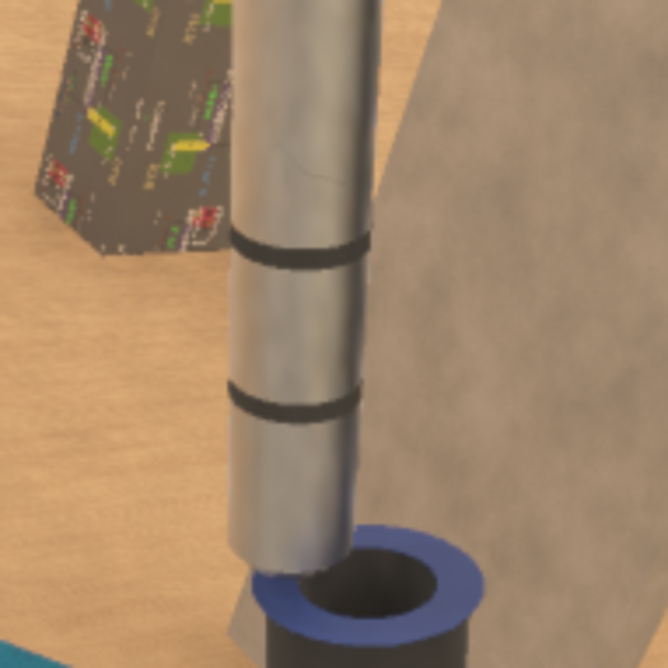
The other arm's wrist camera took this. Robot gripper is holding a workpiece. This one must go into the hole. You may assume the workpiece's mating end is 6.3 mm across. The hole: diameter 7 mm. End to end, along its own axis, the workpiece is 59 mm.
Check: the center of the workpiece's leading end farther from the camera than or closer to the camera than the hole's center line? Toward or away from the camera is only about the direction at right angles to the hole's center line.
farther

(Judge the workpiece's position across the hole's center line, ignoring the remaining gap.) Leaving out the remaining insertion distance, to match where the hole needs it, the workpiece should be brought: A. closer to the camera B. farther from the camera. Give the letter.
A

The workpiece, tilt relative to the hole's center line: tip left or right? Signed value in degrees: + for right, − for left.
-2.1
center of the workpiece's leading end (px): (289, 555)
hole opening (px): (367, 583)
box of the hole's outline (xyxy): [298, 548, 437, 620]
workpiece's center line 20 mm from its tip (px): (302, 164)
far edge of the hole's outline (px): (367, 548)
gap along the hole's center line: 1.0 mm
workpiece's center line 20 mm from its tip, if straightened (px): (286, 159)
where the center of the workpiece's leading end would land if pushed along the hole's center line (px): (289, 572)
